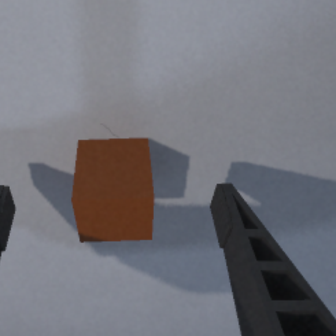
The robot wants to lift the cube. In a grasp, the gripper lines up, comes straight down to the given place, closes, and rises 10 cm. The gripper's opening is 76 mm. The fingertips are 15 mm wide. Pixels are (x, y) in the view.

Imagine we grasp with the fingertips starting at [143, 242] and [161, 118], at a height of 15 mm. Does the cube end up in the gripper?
Yes.
